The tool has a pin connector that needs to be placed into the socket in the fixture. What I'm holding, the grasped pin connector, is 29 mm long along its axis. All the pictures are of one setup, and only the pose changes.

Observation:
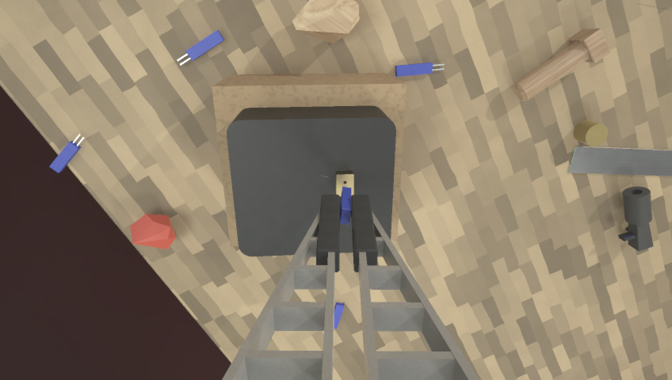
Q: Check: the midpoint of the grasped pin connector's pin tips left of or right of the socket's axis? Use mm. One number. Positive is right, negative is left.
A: 0.1
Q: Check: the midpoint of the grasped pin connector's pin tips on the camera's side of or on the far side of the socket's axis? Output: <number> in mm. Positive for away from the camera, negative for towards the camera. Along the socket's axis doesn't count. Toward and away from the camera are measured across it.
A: 0.0
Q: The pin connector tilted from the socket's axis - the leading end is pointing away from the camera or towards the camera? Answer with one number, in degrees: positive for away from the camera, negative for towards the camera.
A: 2
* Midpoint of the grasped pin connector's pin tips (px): (345, 187)

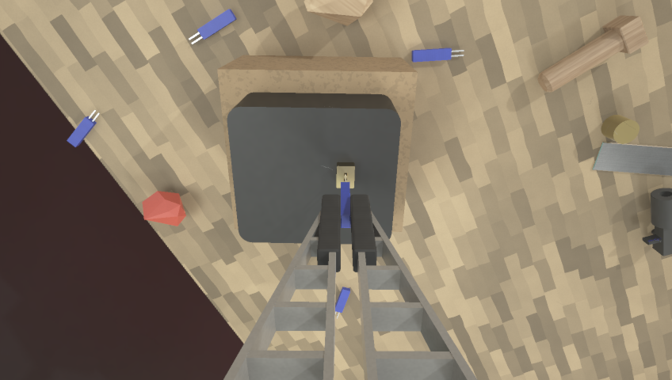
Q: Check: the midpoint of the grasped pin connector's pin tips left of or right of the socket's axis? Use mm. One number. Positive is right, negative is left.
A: 0.0
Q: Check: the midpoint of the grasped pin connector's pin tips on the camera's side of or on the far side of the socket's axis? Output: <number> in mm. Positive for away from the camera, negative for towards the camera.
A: 0.1
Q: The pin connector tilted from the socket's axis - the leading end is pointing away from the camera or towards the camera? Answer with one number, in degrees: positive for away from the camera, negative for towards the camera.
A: -9
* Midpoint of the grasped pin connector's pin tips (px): (345, 178)

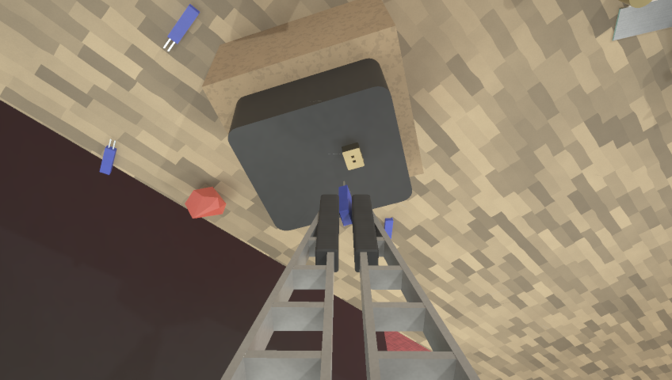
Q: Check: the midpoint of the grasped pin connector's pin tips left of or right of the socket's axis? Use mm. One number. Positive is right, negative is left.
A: -5.2
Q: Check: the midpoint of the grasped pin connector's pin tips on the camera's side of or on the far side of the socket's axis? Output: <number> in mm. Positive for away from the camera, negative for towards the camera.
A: 4.4
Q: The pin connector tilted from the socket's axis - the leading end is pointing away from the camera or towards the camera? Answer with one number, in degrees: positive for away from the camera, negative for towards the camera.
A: 15
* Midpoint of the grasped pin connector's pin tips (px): (344, 184)

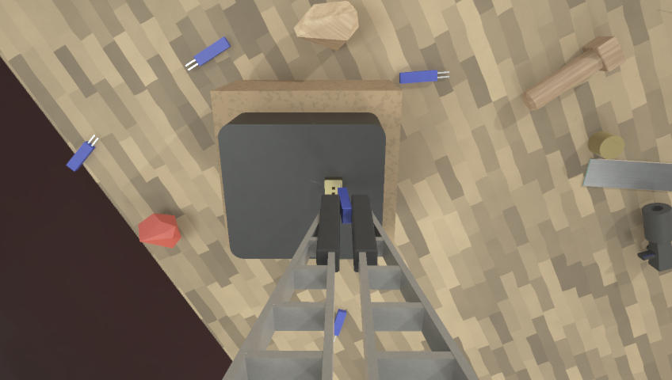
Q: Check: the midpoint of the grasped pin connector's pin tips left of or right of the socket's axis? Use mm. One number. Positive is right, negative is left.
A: 3.0
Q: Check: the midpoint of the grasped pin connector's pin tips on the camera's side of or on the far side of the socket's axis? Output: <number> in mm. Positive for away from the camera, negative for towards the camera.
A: -2.0
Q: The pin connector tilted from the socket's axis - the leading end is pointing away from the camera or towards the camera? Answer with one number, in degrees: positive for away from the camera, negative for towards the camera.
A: 1
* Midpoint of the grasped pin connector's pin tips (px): (340, 188)

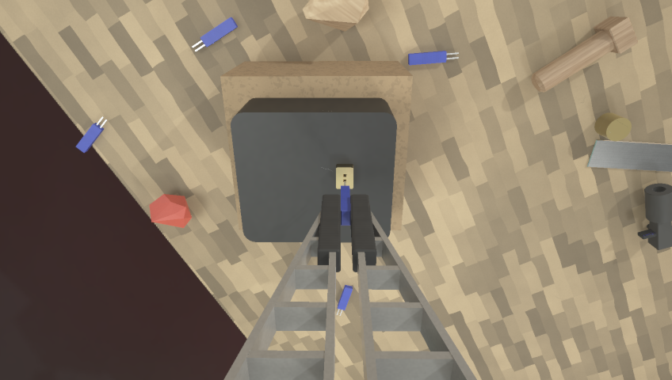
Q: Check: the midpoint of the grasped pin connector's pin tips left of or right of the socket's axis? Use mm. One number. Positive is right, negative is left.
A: 0.0
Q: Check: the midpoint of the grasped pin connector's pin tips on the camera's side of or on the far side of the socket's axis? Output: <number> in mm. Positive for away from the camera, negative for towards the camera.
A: 0.0
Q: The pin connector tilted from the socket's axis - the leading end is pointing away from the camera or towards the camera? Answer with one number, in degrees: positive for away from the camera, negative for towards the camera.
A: 0
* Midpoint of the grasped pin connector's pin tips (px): (344, 184)
